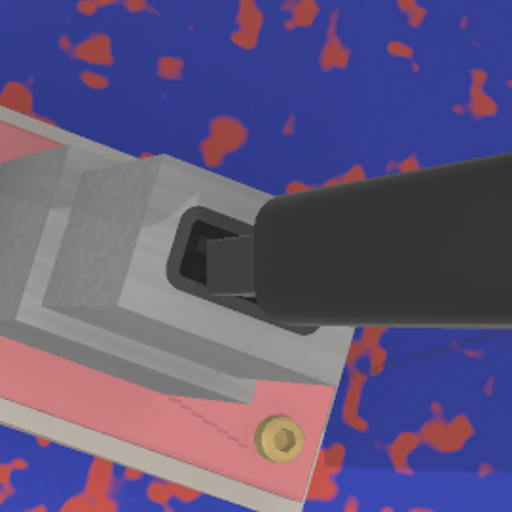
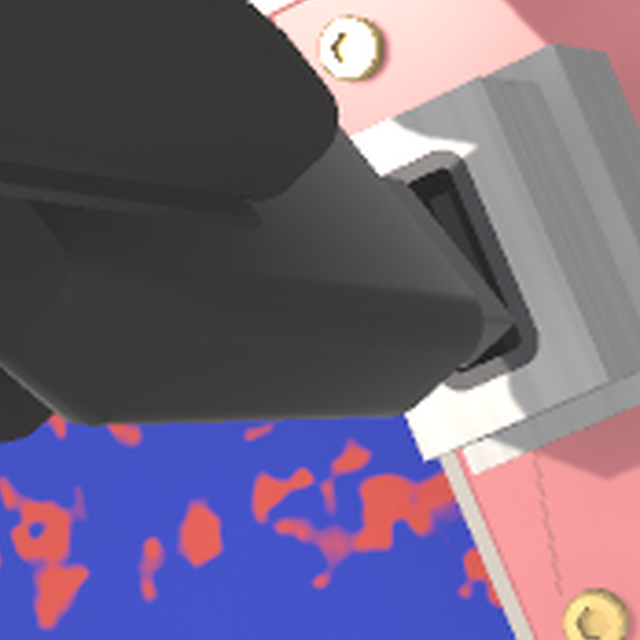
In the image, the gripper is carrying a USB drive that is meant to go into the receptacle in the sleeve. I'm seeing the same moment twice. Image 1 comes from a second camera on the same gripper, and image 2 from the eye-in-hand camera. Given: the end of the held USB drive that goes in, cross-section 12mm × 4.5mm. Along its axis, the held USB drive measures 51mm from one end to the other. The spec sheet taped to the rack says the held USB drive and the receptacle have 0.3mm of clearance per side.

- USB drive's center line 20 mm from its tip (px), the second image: (291, 256)
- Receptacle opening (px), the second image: (451, 270)
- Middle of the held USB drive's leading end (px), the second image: (434, 272)
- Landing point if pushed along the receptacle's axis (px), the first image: (251, 270)
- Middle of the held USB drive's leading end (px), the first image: (277, 269)
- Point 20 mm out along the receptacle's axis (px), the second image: (335, 287)

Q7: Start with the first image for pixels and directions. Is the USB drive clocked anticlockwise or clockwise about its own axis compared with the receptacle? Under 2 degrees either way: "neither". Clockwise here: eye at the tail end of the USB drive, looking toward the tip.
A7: Anticlockwise

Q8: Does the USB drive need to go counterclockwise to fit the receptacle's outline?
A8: No
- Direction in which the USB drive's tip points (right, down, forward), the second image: [0.31, 0.01, 0.95]

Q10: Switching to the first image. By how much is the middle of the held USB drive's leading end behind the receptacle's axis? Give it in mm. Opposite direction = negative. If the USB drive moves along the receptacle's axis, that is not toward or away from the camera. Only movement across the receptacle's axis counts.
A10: 0

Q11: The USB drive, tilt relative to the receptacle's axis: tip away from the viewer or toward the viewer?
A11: Away
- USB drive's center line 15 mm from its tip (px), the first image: (401, 259)
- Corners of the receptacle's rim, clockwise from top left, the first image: (194, 218), (324, 267), (307, 323), (177, 274)
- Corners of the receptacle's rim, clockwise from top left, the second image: (379, 196), (447, 164), (524, 345), (456, 375)
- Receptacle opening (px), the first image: (251, 270)
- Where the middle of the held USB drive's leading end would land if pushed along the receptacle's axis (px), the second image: (451, 270)
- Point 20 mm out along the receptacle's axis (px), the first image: (444, 261)
